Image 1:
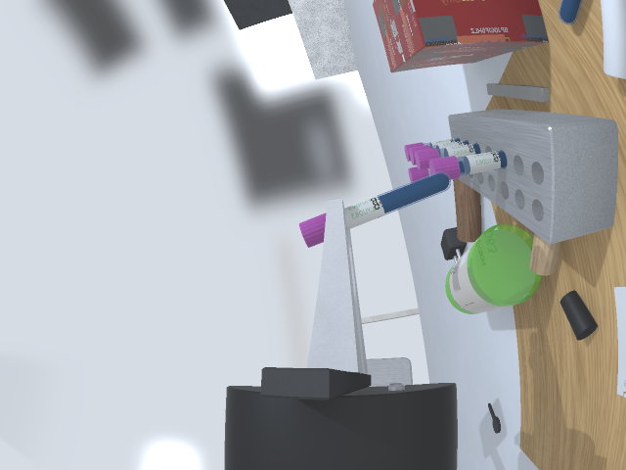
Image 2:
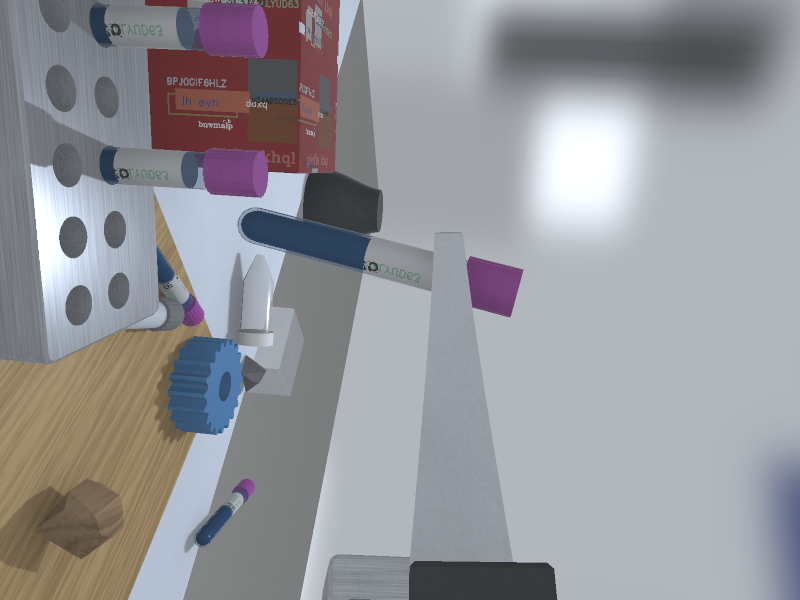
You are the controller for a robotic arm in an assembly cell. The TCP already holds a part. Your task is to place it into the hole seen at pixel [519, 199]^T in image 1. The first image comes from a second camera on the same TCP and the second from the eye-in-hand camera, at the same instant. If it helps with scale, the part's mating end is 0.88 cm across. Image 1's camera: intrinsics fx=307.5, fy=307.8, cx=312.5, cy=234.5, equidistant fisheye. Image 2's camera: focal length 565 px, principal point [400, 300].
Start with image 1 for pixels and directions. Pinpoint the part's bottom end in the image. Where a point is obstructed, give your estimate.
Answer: [449, 178]
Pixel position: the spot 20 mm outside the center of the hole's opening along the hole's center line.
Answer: [482, 206]
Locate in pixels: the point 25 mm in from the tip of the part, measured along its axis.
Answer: [399, 198]
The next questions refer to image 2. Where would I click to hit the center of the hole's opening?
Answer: [73, 237]
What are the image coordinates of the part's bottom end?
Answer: [240, 221]
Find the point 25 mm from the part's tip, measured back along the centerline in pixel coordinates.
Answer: [335, 246]
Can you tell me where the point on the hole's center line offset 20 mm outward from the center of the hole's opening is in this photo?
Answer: [158, 243]
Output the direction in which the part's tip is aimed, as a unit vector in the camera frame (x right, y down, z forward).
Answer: [-0.95, -0.26, 0.18]
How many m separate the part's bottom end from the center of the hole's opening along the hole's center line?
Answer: 0.0335 m
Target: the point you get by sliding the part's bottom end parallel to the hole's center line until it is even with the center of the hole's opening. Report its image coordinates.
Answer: [109, 212]
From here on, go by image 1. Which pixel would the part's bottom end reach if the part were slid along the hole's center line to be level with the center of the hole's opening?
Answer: [514, 167]
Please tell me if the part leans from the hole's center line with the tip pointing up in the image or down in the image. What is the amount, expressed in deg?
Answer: 10° up
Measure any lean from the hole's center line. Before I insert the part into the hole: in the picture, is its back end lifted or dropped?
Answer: Dropped
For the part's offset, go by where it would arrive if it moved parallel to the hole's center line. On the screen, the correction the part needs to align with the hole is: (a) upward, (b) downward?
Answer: (b) downward
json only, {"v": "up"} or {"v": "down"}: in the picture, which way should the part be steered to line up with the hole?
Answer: {"v": "down"}
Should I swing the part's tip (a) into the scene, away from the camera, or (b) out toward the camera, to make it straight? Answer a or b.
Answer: b
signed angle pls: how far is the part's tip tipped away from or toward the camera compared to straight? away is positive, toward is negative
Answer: +6°
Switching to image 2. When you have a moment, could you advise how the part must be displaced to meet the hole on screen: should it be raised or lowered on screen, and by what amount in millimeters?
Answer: Lowered, 6.5 mm
